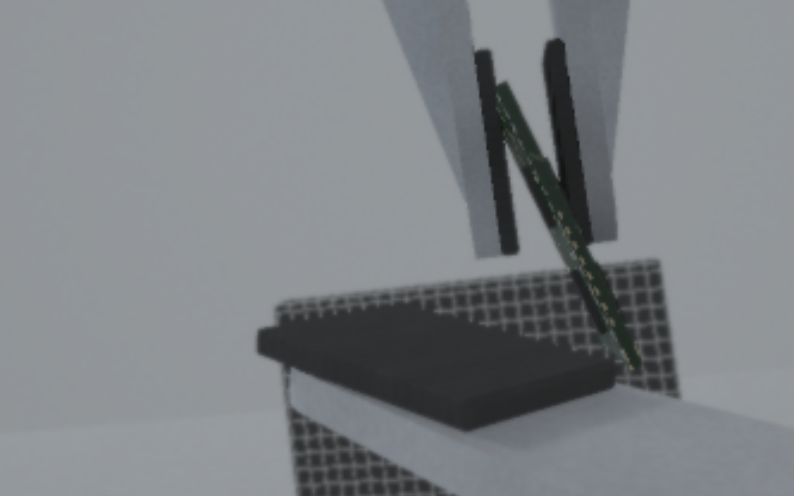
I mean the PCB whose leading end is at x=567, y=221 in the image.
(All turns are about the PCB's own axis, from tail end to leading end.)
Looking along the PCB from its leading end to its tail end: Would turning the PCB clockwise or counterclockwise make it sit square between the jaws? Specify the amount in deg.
Clockwise, 17 deg

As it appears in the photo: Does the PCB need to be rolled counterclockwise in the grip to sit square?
No
